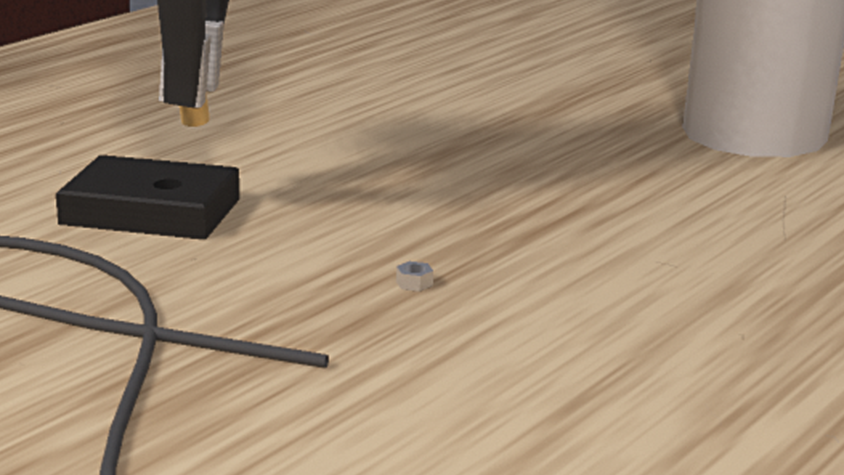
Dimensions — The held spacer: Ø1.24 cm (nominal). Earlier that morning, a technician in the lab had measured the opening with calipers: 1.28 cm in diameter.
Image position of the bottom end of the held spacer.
(195, 120)
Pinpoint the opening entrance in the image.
(167, 184)
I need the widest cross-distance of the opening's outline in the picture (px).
30 px
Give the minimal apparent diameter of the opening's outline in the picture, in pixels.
10 px
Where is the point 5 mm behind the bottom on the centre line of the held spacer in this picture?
(194, 109)
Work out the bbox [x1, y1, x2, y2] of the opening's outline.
[152, 179, 182, 189]
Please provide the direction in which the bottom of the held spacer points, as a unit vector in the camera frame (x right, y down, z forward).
[0.09, 0.78, 0.62]
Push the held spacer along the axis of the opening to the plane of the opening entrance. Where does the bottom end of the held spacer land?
(197, 173)
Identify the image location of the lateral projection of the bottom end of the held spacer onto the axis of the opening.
(165, 130)
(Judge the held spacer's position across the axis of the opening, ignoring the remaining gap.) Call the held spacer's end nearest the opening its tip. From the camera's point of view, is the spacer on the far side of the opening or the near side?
The far side
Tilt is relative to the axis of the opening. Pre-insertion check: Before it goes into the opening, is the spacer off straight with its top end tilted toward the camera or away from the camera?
Its top end is tilted 9° toward the camera.
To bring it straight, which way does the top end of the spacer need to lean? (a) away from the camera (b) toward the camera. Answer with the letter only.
a
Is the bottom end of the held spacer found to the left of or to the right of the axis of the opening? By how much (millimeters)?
right, 13.1 mm
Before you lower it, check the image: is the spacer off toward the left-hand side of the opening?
No
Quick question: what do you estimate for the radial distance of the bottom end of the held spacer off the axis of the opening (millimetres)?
18.0 mm
